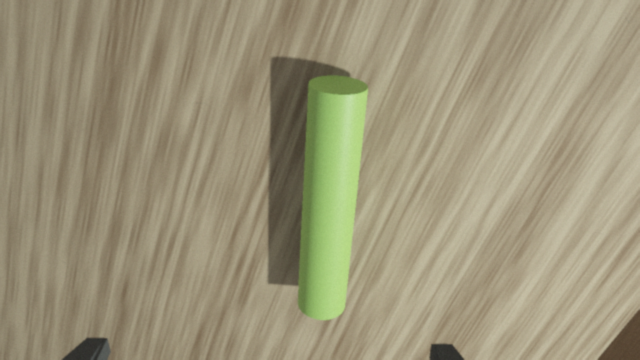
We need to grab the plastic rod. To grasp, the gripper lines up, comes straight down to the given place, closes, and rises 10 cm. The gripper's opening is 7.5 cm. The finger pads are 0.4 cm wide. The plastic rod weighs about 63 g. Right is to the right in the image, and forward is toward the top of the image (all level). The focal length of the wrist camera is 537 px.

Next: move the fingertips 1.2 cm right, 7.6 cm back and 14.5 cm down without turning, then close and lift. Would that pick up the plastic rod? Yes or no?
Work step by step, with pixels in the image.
Open fingertips: (254, 246) and (393, 248)
Their height above the table: 0.7 cm
Way in: clear.
The fingers overlap it by 1.9 cm from their tips.
Width at the pads: 2.6 cm
Once gripped, the pads press on it head-on.
Weight: about 63 g
Center of mass: (328, 206), 3.0 cm horizontally from the middle of where it's gripped
The pads can hold that.
Answer: Yes

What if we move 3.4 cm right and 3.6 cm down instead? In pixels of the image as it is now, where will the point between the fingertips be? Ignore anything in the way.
(397, 257)

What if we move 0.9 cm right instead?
(309, 347)
